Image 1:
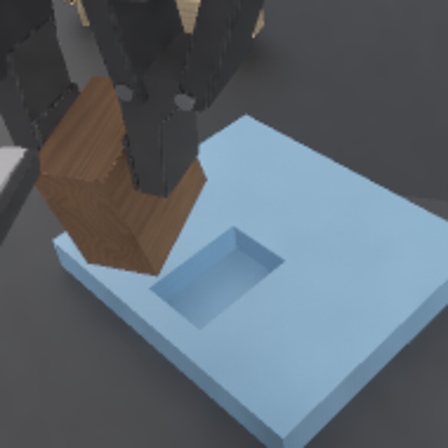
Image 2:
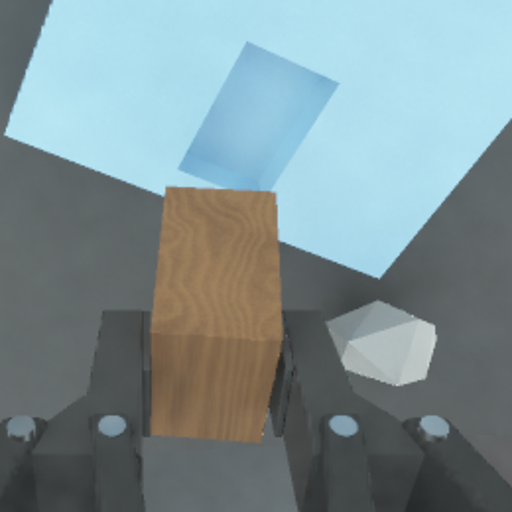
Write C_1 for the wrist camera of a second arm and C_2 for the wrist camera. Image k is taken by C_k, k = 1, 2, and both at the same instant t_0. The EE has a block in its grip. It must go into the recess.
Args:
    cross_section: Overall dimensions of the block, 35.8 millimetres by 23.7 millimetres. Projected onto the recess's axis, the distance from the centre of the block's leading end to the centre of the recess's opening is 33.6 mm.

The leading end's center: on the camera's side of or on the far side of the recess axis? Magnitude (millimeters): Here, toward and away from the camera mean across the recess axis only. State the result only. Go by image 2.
10 mm to the far side
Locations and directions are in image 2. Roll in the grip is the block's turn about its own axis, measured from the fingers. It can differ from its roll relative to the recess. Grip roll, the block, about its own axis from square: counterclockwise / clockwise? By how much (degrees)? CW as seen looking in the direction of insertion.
0°
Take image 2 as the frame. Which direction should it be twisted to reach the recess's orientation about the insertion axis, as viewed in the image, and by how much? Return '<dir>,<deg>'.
clockwise,24
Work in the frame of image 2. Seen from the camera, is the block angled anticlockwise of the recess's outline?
Yes
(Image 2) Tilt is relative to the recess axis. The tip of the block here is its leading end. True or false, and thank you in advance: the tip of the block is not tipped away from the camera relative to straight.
True
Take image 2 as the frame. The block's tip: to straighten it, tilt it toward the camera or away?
Away, by 8°.
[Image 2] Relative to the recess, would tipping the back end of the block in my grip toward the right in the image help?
Yes
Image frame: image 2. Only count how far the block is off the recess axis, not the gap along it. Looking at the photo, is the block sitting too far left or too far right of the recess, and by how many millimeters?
Too far left, 14 mm
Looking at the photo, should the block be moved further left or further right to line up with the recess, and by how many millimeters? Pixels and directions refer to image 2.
Further right, 14 mm
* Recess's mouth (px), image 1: (217, 274)
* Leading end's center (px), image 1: (149, 220)
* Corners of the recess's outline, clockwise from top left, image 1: (148, 288), (233, 225), (285, 260), (199, 330)
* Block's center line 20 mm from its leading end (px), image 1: (125, 176)
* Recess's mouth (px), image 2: (255, 128)
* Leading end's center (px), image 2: (215, 247)
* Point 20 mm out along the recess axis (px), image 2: (264, 168)
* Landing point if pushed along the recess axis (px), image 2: (206, 172)
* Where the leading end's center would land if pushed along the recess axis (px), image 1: (168, 295)
